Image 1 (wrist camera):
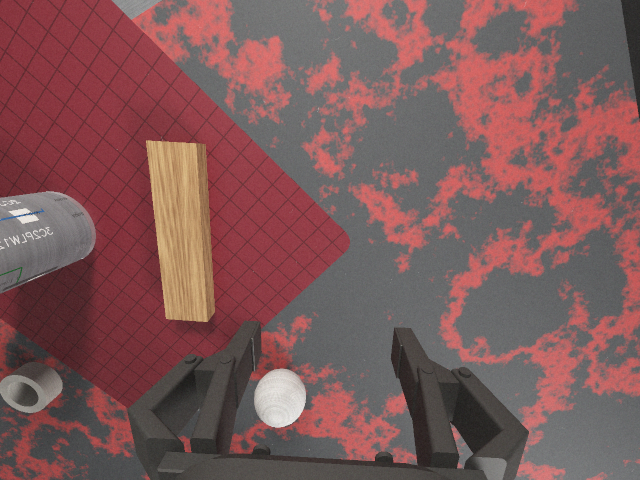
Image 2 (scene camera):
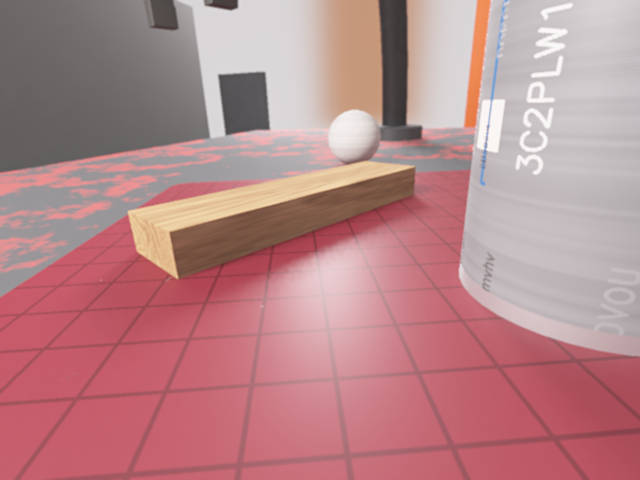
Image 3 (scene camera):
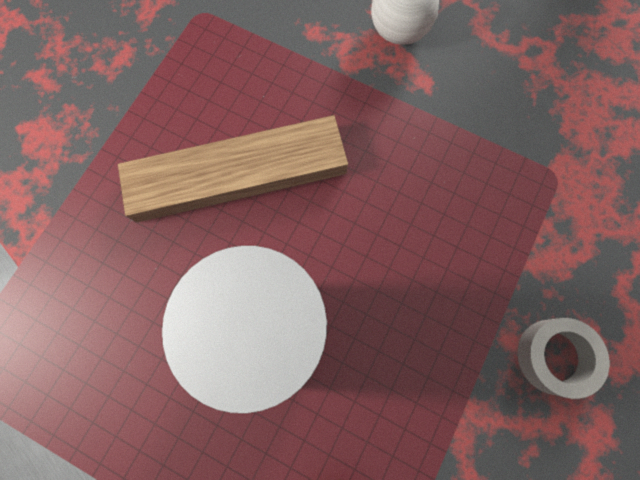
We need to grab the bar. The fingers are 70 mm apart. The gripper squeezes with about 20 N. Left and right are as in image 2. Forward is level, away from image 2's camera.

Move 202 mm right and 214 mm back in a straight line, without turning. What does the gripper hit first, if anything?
The can
